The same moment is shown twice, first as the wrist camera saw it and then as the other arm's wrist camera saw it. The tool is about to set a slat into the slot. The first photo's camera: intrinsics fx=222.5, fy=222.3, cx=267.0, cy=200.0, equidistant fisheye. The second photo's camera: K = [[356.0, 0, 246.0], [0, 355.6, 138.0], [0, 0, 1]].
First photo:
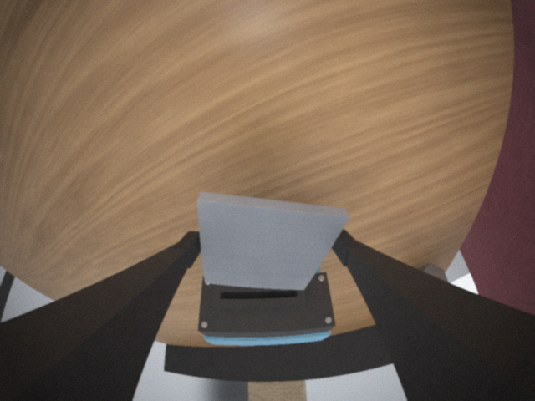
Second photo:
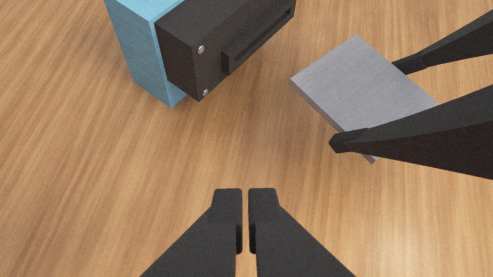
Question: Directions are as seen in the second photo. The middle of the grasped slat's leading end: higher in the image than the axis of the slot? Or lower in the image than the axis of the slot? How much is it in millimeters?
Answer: higher, 5.8 mm
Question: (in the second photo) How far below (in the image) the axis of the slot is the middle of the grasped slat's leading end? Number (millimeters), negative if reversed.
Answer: -5.8
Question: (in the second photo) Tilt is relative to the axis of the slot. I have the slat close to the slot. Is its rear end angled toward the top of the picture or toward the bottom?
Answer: Bottom
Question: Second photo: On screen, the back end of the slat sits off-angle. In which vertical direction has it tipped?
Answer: Down
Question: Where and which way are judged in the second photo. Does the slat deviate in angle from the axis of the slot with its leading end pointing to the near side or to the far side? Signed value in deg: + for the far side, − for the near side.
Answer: 3
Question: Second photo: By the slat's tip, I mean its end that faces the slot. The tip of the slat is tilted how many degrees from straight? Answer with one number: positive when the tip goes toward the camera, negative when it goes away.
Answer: -3°
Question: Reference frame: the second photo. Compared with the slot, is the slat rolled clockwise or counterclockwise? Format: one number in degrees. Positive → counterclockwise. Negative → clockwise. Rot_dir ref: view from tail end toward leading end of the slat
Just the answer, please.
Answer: -2
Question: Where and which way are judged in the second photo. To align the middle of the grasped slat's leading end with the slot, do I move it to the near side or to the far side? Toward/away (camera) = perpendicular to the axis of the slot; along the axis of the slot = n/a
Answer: far side
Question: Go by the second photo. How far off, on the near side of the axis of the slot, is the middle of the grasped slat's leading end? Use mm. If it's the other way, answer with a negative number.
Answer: 5.6
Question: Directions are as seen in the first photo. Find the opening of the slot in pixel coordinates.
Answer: [258, 294]
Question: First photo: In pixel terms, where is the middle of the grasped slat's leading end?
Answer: [255, 284]
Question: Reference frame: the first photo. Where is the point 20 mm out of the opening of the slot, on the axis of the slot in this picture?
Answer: [257, 285]
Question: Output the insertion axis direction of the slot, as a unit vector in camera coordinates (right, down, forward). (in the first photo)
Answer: [0.00, 0.69, 0.73]
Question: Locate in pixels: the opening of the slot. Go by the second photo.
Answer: [264, 34]
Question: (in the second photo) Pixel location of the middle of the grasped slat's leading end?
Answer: [323, 57]
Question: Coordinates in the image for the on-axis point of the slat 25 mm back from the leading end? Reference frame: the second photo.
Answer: [353, 84]
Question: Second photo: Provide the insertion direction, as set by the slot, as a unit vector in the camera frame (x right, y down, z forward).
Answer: [-0.78, -0.55, 0.29]
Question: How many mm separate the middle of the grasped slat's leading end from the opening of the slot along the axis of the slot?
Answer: 43.5 mm
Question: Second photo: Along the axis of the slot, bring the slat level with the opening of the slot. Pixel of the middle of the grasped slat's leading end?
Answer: [265, 24]
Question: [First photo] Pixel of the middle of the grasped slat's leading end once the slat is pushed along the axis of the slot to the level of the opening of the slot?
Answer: [258, 304]
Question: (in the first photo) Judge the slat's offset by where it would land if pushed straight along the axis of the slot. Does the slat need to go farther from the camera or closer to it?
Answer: Farther from the camera, by 8.0 mm.
